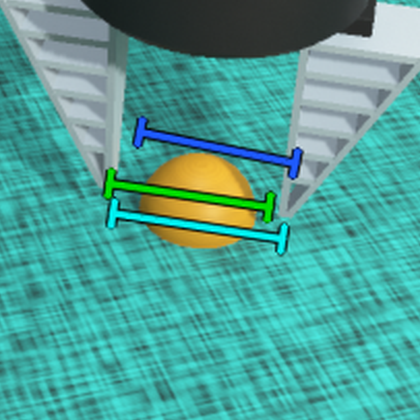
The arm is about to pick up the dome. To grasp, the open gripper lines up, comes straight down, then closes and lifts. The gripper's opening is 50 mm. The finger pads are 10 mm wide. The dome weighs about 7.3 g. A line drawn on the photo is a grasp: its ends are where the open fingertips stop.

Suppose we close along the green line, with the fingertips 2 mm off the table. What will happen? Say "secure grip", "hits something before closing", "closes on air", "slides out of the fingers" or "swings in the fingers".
secure grip
